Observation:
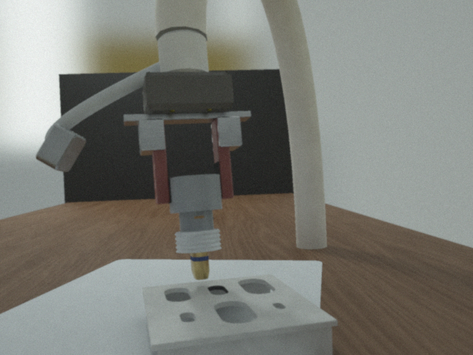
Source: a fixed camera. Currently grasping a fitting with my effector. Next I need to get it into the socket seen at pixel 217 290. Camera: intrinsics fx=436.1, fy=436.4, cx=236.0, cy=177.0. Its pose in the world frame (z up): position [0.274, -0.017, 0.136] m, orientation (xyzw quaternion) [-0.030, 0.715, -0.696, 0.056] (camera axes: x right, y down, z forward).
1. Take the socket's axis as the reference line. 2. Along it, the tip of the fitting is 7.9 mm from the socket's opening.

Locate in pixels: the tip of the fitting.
(200, 278)

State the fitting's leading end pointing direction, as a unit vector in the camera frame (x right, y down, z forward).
[0.09, 0.99, -0.07]

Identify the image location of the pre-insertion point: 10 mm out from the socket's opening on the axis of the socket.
(217, 278)

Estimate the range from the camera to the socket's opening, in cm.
40.3 cm

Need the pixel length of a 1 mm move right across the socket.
1.1

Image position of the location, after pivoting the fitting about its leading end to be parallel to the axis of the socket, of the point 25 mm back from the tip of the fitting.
(199, 251)

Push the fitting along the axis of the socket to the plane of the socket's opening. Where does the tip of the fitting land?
(201, 286)

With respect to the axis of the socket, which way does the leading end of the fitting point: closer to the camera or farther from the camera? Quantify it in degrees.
5.9° closer

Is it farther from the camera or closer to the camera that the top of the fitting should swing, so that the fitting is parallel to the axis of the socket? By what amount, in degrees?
5.9° closer

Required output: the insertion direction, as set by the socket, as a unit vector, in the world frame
[0.00, 0.00, -1.00]

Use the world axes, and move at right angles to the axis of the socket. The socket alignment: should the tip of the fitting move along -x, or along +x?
-x

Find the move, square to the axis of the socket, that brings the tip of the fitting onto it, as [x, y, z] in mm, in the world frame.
[-17.4, 11.6, 0.0]

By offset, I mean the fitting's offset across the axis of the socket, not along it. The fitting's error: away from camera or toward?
Away from the camera.

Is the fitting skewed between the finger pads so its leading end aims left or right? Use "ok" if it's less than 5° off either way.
ok
